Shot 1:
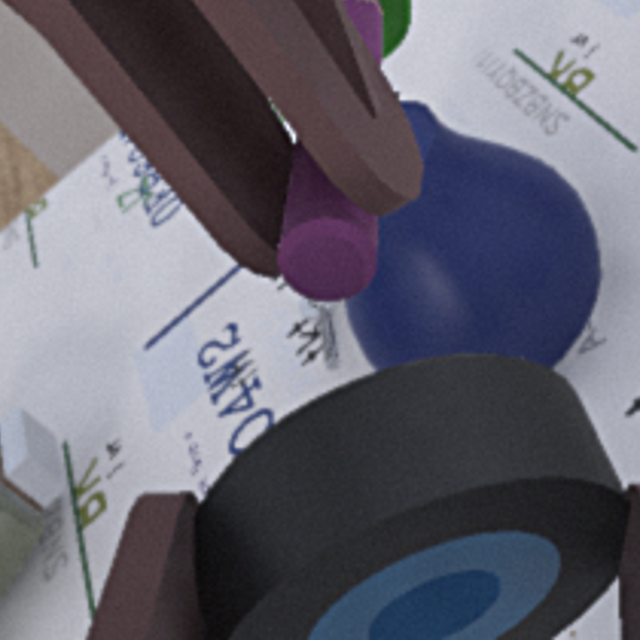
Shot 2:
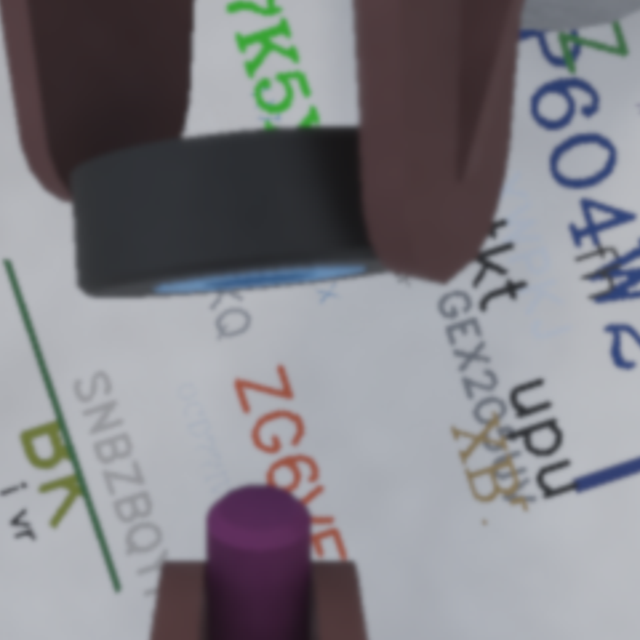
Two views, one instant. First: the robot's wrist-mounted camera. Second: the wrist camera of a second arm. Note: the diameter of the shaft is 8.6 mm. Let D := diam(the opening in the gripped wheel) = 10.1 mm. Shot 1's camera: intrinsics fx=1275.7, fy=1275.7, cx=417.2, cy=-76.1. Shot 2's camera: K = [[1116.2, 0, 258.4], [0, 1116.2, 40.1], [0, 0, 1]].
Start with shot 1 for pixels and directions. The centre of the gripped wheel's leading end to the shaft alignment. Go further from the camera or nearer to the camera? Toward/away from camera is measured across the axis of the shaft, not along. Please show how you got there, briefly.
Shot 1: leading end at (391,478), shaft at (326,268)
Shot 2: leading end at (259,280), shaft at (258,506)
Let g be the gap along the axis, d the offset away from shot 1's camera, and s the offset to the right in shot 1
s ≈ 6.0 mm
In shot 1 it looks 15.3 mm out along the axis: 0.57 g + 0.82 d - 0.04 s = 15.3
In shot 2 it looks 18.2 mm out along the axis: 0.85 g + 0.43 d + 0.31 s = 18.2
Solving: g = 14.9 mm, d = 8.6 mm
=> Nearer
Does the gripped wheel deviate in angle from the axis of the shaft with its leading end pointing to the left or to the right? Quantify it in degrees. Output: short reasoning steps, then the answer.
Leading end at (391,478)
10 mm back along its center line: (434,605)
If it were straight, that would be at (390,585)
The difference has a component of 45.9 px to the right
At about 14.16 px/mm, that's 45.9 / 14.16 = 3.2 mm
Its rear end leans asin(3.2 / 10) = 19° that way, so its leading end points to the left
=> Left, 19 degrees
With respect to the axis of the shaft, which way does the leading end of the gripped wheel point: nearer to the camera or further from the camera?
Nearer
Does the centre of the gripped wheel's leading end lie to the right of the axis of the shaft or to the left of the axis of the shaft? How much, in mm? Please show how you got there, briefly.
Leading end at (391,478), shaft at (326,268)
Gap along the axis ≈ 15.1 mm
Pushed straight on, it lands at (391,350)
Its miss has a component of 68.7 px to the right
Scale that way ≈ 11.49 px/mm
Offset = 68.7 / 11.49 = 6.0 mm
=> Right, 6.0 mm
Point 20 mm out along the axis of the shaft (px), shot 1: (312,434)
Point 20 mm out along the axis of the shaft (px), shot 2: (258,269)
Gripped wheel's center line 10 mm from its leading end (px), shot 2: (249,167)
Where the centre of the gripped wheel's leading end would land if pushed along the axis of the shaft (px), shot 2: (259,440)
